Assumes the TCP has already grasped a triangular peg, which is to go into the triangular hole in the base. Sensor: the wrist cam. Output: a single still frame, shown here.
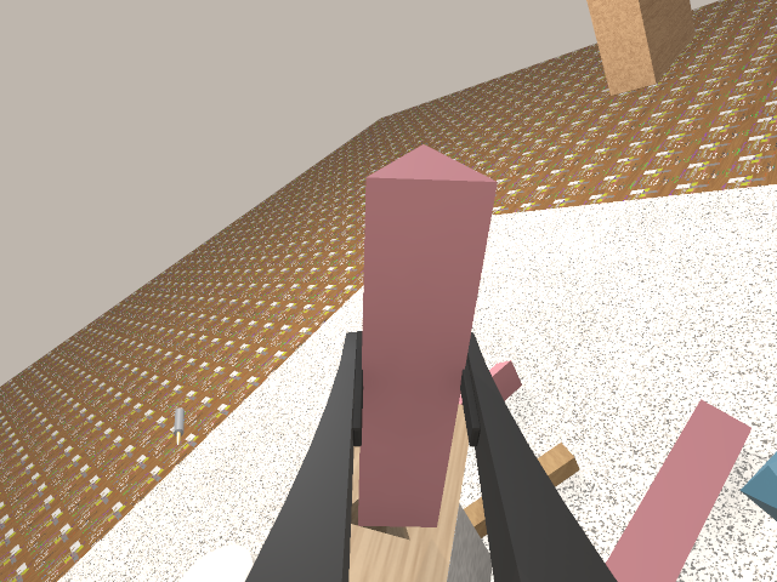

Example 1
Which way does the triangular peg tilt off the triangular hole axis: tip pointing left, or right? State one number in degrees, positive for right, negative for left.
-1

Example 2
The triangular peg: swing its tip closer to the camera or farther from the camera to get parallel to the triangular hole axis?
farther

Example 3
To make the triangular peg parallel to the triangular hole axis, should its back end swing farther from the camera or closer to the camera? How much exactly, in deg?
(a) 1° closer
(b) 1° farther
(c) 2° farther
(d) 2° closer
d

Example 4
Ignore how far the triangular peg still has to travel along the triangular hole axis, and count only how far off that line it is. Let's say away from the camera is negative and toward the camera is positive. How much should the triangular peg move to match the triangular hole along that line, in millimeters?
-3 mm

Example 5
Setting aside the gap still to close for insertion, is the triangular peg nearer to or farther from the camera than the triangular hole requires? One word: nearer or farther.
nearer

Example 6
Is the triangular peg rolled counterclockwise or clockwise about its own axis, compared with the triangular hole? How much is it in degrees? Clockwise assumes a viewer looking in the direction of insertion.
counterclockwise, 16°

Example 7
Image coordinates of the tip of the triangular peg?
(396, 505)

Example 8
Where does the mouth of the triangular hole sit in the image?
(377, 509)

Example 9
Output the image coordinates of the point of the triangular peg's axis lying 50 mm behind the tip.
(408, 378)

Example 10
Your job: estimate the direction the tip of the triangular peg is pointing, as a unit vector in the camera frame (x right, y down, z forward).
[-0.04, 0.83, 0.56]

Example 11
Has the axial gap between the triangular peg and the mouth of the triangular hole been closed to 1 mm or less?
no
